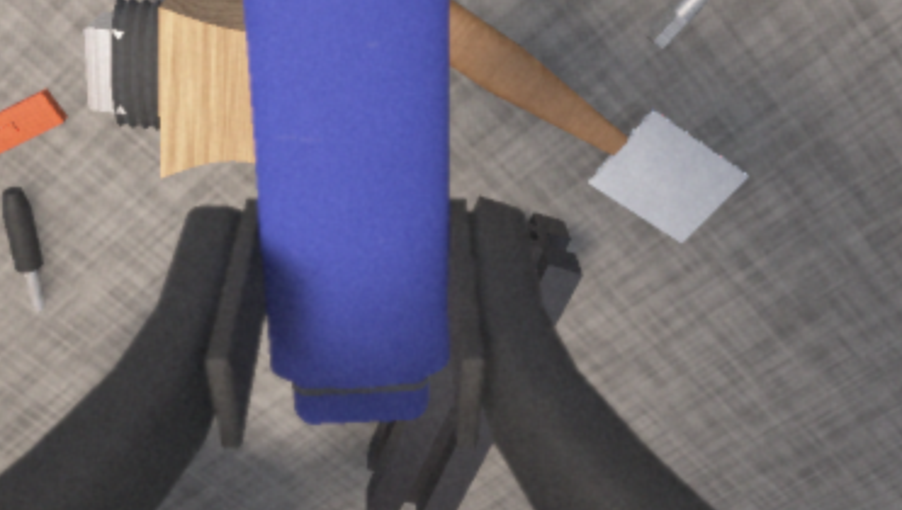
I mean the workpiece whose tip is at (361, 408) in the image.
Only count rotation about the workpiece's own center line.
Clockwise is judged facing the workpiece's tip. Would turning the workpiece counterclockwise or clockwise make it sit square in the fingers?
Counterclockwise
